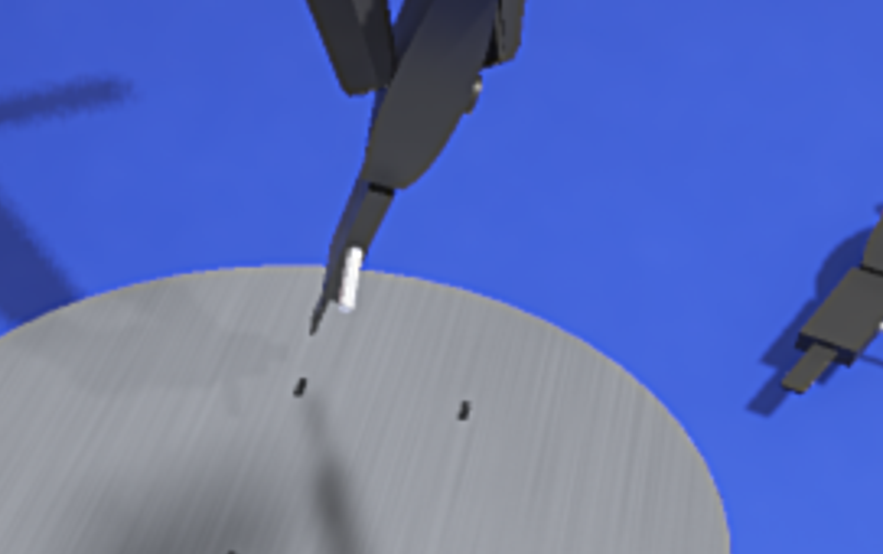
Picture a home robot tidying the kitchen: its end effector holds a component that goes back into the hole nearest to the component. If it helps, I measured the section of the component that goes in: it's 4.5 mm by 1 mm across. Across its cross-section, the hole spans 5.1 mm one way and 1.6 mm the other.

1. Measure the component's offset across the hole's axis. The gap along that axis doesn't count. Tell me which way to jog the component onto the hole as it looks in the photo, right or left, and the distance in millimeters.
Left, 1.6 millimeters
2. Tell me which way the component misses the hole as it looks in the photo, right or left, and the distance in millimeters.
Right, 1.6 millimeters
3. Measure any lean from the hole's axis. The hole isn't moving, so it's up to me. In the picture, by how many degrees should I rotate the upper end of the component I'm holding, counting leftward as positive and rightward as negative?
13.6°
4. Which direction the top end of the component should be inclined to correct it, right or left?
It should be inclined to the left.
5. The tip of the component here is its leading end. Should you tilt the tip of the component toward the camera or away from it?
toward
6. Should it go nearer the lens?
Yes
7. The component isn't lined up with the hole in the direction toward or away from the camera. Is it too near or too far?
Too far
